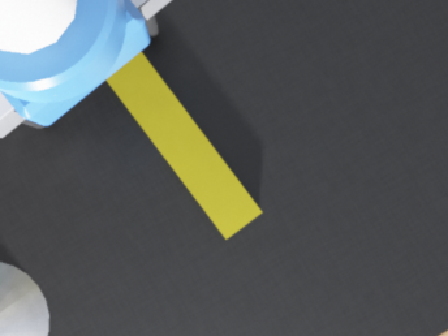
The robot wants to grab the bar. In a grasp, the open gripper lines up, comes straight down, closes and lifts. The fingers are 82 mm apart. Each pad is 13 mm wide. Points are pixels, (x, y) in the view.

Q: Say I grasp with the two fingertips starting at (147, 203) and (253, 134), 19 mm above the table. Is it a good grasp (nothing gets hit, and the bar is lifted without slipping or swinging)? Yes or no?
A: Yes
